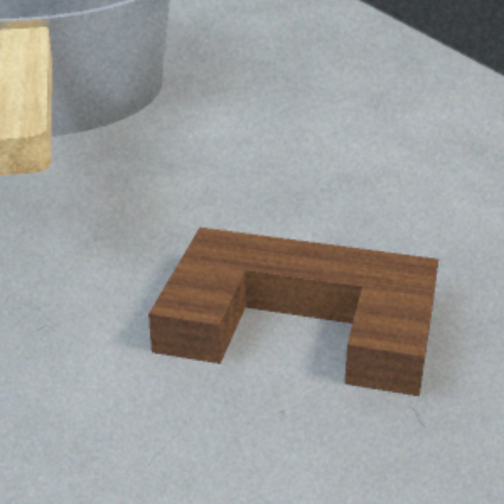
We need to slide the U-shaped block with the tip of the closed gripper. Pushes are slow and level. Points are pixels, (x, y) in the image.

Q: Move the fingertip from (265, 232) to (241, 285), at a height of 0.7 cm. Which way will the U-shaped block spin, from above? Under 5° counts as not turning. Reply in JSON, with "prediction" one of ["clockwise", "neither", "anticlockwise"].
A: {"prediction": "anticlockwise"}
